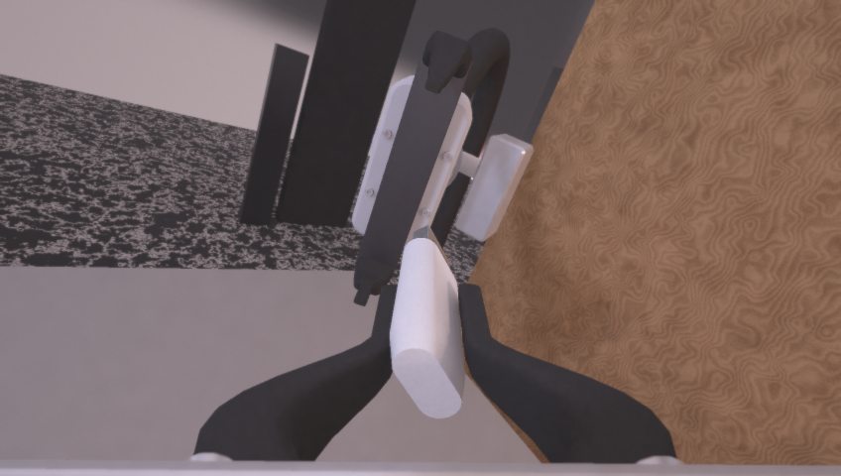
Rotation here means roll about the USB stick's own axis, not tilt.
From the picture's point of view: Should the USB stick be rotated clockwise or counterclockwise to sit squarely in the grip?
clockwise

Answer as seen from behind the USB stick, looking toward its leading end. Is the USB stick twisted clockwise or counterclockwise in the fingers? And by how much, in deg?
27° counterclockwise

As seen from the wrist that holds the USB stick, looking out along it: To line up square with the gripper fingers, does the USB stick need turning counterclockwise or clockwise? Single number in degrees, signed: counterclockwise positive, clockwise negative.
-27
